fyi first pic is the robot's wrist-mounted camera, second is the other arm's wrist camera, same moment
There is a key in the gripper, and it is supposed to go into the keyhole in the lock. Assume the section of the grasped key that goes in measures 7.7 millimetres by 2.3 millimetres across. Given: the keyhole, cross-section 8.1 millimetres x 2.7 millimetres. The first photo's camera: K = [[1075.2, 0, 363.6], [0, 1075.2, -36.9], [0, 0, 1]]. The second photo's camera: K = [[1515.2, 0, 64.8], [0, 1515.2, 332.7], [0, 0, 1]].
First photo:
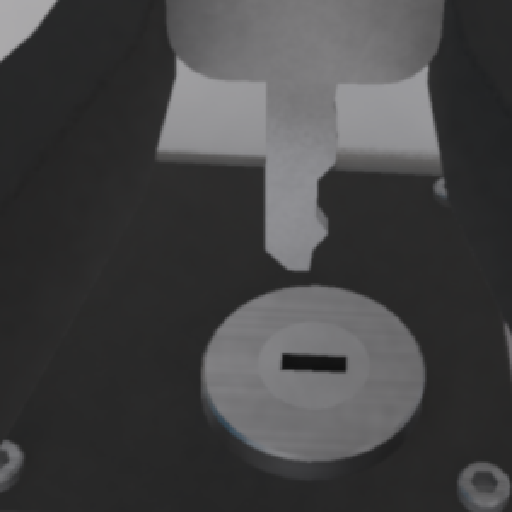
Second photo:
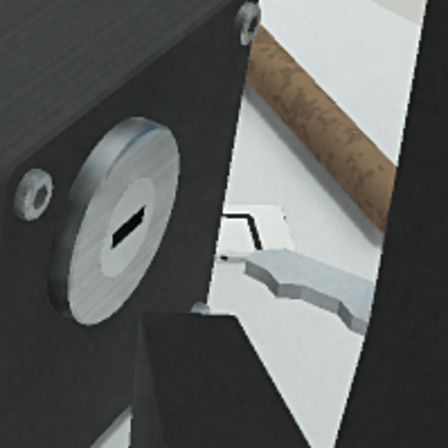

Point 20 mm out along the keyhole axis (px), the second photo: (267, 285)
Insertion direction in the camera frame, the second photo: [-0.84, -0.38, 0.37]
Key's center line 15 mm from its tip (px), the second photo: (359, 305)
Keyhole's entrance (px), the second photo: (127, 227)
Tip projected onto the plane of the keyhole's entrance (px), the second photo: (137, 216)
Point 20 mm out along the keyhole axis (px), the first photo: (320, 236)
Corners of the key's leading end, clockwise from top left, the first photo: (289, 255), (309, 256), (308, 270), (288, 270)
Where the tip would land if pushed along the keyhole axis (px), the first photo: (294, 365)
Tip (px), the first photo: (298, 263)
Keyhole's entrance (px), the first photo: (314, 363)
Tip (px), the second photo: (249, 262)
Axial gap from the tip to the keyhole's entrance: 16.3 mm
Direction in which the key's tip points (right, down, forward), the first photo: [-0.05, 0.89, 0.45]
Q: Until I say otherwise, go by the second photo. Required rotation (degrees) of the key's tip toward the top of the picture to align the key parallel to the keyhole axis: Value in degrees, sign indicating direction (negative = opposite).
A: +0.9
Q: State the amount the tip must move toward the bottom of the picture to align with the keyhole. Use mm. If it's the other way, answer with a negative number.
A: +1.8
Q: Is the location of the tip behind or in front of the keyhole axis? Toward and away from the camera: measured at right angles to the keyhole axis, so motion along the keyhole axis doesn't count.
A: Behind
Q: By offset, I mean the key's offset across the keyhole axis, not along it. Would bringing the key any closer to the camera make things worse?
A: No
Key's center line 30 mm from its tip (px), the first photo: (304, 41)
